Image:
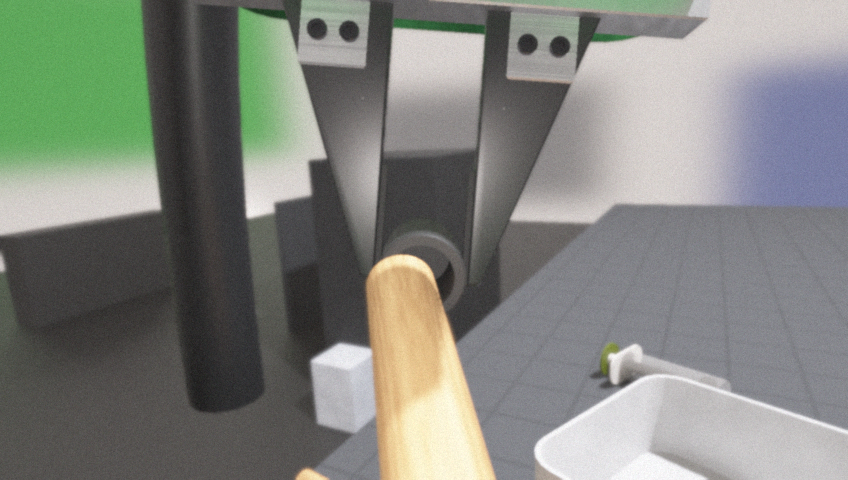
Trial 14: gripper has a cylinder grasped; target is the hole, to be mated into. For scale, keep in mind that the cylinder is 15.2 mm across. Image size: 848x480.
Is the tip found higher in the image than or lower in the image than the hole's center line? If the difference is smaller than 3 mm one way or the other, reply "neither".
neither
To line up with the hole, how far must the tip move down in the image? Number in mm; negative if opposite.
-0.7
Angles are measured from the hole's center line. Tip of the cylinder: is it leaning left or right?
Left.
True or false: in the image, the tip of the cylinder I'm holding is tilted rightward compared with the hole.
False
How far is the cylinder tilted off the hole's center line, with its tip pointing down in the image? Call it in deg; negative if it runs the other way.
-16
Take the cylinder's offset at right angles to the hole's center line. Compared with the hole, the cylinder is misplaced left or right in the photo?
Left
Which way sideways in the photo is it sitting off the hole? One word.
left
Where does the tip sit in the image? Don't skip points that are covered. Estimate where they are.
(400, 283)
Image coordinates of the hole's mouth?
(421, 278)
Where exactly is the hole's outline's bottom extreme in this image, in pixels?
(421, 310)
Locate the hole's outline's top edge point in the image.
(421, 245)
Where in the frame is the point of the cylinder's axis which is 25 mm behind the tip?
(413, 352)
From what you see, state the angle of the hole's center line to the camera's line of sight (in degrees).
14
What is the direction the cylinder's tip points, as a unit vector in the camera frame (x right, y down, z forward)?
[-0.13, -0.45, 0.88]
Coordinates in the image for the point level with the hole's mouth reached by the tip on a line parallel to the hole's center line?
(400, 281)
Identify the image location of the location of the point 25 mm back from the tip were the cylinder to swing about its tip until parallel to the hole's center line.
(394, 318)
